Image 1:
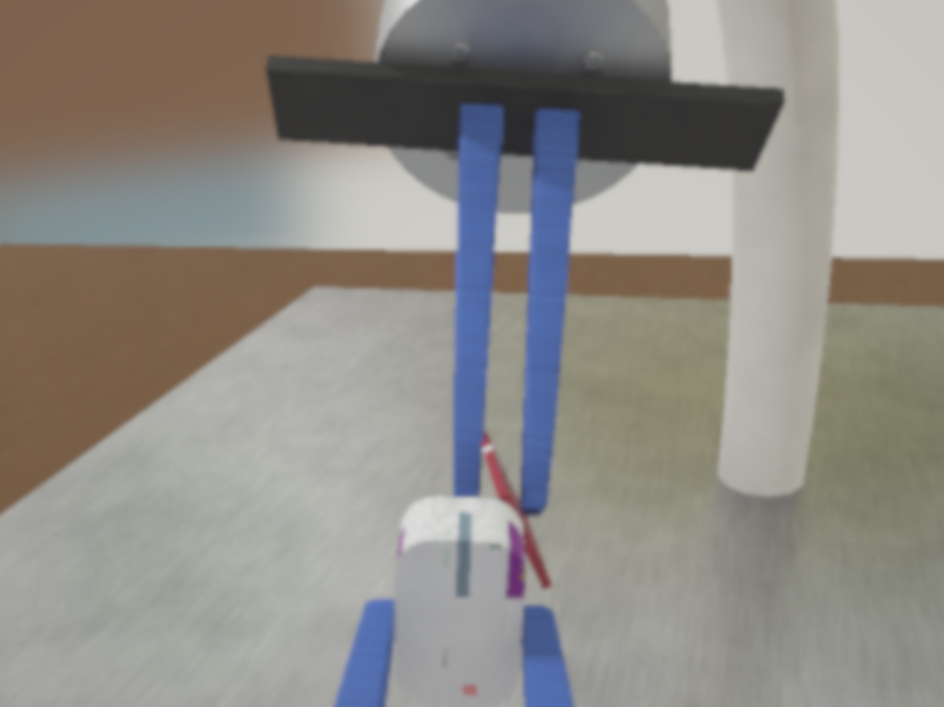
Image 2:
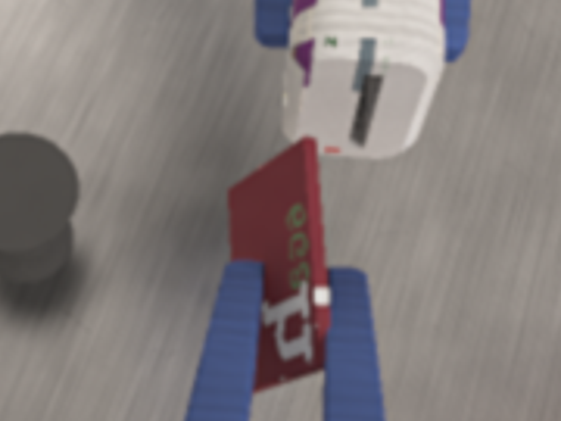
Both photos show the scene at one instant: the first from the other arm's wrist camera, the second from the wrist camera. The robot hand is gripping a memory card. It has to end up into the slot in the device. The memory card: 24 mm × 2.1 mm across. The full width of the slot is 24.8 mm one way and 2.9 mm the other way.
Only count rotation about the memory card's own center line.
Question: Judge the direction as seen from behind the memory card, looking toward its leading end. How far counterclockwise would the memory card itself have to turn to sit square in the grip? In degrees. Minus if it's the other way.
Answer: 29
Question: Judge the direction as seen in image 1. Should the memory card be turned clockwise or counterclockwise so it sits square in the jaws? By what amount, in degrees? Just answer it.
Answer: 29° clockwise
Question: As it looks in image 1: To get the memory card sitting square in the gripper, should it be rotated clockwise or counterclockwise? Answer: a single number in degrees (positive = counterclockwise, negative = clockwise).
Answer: -29
